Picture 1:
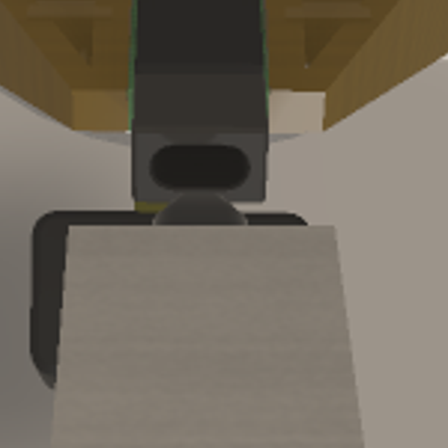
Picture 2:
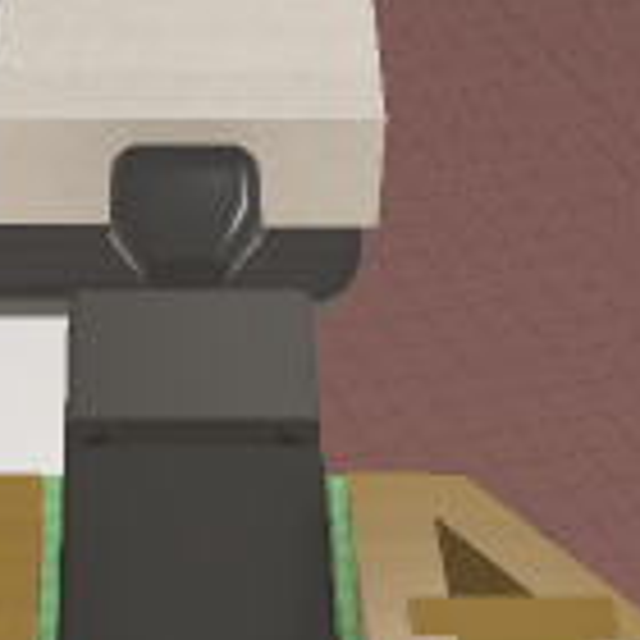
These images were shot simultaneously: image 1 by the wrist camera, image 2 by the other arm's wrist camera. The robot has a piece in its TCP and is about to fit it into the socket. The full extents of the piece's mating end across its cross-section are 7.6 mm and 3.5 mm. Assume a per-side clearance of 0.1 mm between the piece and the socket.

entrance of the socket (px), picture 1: (199, 167)
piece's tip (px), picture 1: (199, 203)
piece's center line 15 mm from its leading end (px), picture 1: (202, 311)
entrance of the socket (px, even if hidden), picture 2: (188, 345)
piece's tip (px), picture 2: (186, 274)
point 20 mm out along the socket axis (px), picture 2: (183, 106)
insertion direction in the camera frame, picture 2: [0.00, 0.70, -0.71]
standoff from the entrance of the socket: 5 mm
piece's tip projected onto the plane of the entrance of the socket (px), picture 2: (187, 344)
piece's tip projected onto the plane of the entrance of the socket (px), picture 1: (199, 168)
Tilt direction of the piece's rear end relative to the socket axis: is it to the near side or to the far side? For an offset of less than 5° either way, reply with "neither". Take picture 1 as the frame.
neither
